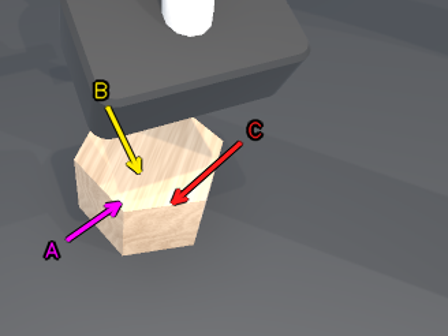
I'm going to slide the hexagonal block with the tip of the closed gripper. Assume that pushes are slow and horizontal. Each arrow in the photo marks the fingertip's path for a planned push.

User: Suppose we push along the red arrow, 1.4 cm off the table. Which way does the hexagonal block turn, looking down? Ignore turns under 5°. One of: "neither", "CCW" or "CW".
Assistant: CW
